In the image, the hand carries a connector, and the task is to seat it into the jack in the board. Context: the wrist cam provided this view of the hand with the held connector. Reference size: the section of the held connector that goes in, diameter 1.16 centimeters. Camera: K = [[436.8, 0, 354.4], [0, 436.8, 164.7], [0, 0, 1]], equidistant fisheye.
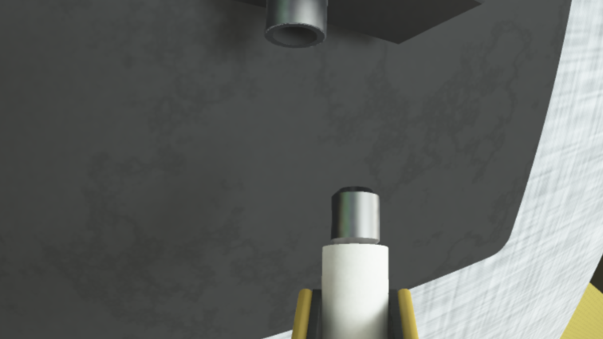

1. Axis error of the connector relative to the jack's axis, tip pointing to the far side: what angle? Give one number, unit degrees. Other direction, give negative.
10
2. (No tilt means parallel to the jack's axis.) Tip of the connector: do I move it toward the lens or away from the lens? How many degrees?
Toward the lens, 10°
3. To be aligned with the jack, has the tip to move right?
no
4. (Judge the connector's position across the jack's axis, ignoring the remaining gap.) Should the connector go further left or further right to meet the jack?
left
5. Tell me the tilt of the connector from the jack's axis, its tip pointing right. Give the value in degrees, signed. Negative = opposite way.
1
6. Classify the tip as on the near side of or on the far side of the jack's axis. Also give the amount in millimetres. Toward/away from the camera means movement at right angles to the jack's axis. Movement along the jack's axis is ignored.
near side, 5.2 mm
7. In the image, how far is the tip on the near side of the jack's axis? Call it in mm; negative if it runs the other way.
5.2
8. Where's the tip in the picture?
[355, 190]
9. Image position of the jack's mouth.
[295, 36]
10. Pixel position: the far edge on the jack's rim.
[296, 44]
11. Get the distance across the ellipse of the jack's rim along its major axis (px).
44 px
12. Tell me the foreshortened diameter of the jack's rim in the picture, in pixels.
18 px
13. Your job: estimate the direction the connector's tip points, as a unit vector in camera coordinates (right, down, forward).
[0.00, -0.95, 0.31]
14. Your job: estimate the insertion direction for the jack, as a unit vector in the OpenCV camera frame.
[0.00, -0.99, 0.14]
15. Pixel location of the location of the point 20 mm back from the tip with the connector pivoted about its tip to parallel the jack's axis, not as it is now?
[355, 273]
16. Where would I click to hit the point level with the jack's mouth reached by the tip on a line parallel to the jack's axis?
[355, 29]
